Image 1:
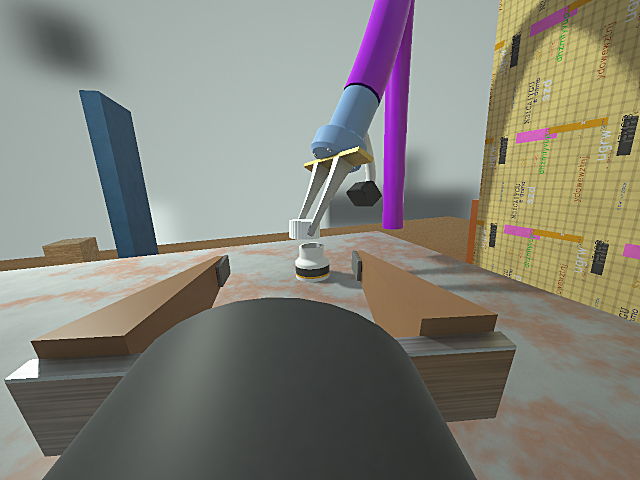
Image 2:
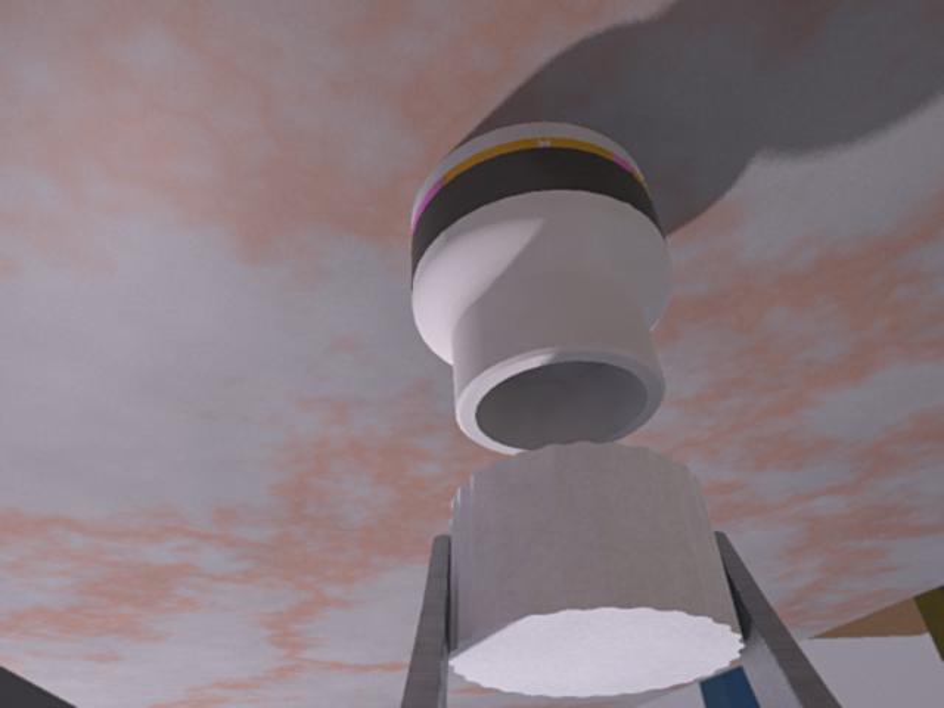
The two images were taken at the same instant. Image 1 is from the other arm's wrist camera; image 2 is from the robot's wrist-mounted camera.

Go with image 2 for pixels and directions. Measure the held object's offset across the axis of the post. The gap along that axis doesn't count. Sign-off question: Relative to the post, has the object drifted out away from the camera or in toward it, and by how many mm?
Out away from the camera, 9.2 mm

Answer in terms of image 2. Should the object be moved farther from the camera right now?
No

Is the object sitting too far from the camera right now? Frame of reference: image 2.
Yes

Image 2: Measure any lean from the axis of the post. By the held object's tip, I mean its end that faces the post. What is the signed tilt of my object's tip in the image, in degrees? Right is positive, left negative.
2°

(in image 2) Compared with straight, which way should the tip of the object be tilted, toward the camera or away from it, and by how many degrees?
Toward the camera, 6°

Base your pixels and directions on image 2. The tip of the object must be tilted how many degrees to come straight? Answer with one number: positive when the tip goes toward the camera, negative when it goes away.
+6°

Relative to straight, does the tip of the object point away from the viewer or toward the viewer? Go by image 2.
away
